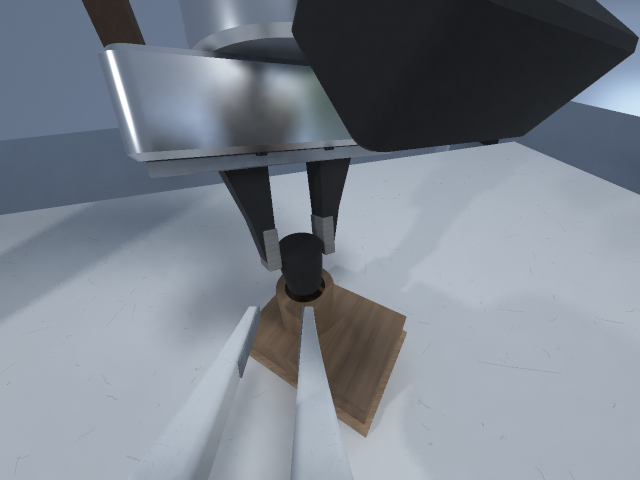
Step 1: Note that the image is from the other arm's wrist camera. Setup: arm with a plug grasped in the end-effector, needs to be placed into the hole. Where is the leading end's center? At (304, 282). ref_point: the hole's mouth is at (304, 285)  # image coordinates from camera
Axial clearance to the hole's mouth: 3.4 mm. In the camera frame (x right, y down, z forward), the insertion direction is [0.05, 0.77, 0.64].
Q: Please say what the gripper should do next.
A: It's lined up and straight, so guide it straight in.
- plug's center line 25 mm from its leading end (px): (299, 251)
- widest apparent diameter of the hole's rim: 40 px
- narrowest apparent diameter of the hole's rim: 31 px
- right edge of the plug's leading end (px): (321, 279)
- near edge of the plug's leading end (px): (306, 295)
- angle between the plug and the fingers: 20.7 degrees
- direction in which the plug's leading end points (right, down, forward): [0.08, 0.78, 0.63]
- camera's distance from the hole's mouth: 16.2 cm
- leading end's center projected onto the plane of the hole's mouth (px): (304, 285)
